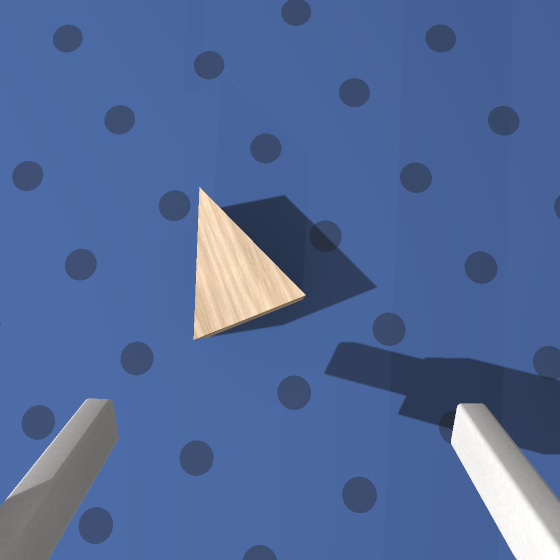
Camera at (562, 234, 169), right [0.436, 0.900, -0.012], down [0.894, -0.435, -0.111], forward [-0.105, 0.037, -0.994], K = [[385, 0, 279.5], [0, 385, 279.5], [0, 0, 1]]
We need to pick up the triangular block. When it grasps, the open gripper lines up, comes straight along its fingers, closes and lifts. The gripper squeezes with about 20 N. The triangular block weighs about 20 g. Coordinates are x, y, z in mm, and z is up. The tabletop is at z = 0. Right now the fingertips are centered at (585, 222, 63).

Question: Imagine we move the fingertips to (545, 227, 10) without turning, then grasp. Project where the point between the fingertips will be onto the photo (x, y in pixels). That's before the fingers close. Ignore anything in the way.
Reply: (251, 294)

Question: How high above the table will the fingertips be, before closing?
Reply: 10 mm

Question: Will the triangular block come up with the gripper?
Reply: Yes

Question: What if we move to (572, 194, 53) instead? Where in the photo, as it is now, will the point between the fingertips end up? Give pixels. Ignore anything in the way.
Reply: (178, 414)

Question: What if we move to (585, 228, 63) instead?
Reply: (304, 411)

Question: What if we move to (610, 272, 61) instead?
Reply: (489, 423)

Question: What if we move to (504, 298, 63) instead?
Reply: (395, 53)

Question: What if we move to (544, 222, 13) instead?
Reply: (240, 297)

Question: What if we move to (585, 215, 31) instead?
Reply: (265, 407)

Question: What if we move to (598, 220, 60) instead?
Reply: (297, 467)
